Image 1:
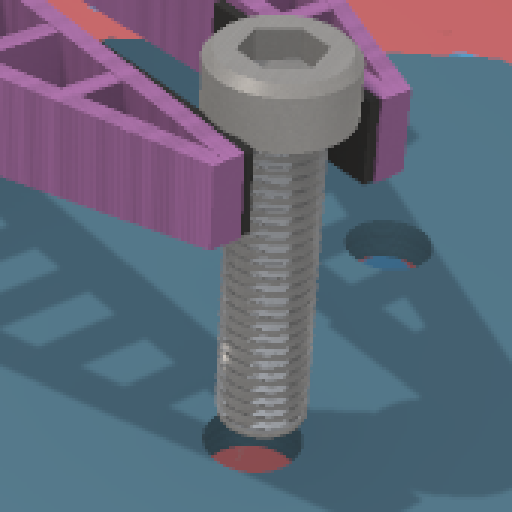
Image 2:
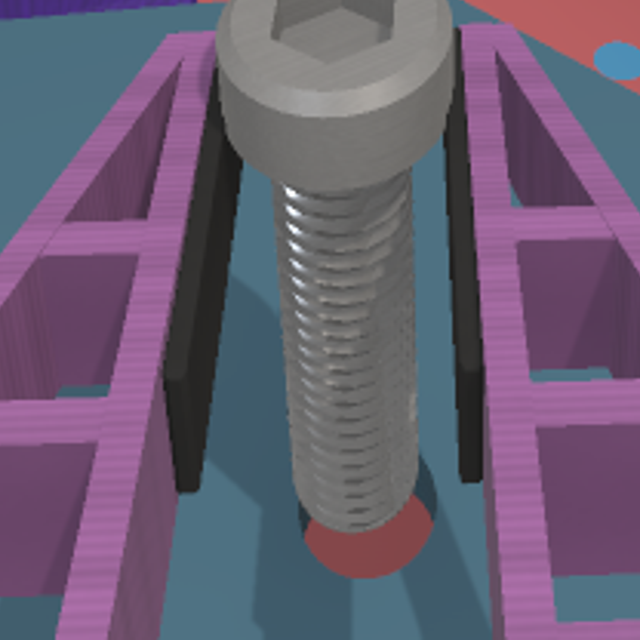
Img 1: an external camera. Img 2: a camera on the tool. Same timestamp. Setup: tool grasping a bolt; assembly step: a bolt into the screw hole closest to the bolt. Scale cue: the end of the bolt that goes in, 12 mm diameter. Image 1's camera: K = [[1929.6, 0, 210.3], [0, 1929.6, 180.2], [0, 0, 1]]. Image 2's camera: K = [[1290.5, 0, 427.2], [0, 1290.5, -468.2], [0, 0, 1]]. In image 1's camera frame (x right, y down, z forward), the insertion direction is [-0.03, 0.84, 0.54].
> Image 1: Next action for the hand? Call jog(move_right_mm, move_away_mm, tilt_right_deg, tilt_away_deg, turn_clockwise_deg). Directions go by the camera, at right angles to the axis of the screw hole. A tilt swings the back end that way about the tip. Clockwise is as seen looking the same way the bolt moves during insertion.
jog(-0.9, -0.5, 0, 0, 0)
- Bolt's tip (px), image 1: (261, 410)
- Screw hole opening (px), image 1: (252, 438)
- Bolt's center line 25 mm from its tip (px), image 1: (271, 249)
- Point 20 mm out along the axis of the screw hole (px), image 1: (260, 313)
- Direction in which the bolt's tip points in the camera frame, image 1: [-0.03, 0.84, 0.54]
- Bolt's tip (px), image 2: (356, 468)
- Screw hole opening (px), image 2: (367, 502)
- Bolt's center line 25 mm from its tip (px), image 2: (346, 271)
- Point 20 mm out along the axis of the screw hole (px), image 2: (361, 350)
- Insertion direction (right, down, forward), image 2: [0.01, 0.94, 0.35]
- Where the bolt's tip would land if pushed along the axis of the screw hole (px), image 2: (357, 500)
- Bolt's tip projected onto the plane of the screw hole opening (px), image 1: (259, 436)
